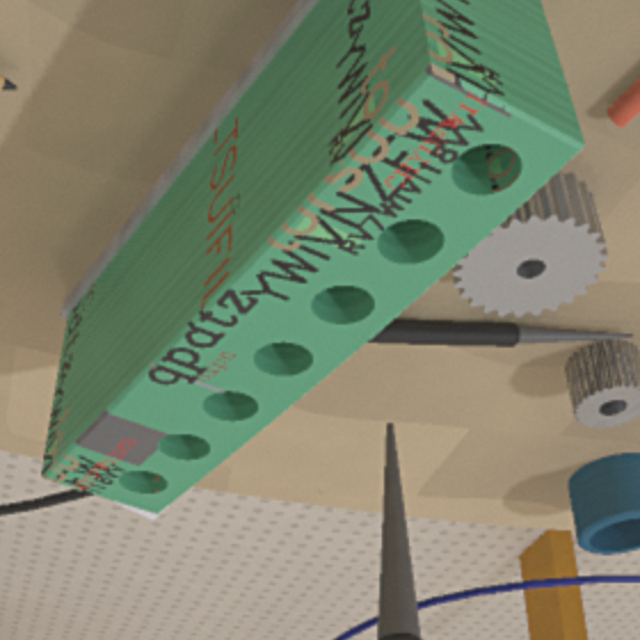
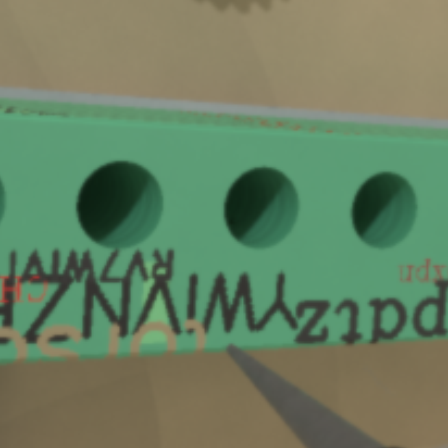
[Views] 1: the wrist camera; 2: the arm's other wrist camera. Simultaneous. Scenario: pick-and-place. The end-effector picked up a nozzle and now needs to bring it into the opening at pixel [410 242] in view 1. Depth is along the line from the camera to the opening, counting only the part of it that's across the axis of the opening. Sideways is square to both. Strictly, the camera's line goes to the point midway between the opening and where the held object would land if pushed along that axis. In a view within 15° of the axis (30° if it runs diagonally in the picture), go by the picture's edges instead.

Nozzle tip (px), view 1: (389, 424)
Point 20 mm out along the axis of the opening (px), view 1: (419, 328)
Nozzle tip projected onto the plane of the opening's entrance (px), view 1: (374, 212)

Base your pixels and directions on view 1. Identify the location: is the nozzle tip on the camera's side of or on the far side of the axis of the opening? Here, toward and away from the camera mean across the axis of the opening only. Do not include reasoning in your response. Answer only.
Camera's side

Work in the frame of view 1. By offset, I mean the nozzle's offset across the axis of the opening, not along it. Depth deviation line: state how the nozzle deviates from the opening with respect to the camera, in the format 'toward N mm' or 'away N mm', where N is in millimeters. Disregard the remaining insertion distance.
toward 9.1 mm
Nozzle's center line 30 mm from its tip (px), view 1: (397, 596)
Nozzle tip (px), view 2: (230, 348)
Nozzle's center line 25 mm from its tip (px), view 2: (322, 431)
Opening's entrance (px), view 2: (120, 205)
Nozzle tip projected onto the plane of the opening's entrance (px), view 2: (94, 278)

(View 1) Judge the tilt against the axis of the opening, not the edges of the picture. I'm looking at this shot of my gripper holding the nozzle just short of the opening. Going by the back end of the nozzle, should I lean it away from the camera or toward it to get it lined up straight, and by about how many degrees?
Away from the camera, 7°

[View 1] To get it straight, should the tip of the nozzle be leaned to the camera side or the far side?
Lean it 7° to the camera side.
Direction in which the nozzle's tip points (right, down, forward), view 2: [-0.50, -0.22, 0.84]

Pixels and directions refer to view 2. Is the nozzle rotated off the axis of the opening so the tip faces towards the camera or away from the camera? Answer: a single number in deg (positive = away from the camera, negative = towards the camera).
3

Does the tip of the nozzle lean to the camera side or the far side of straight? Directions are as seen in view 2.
It leans to the far side, by 3°.
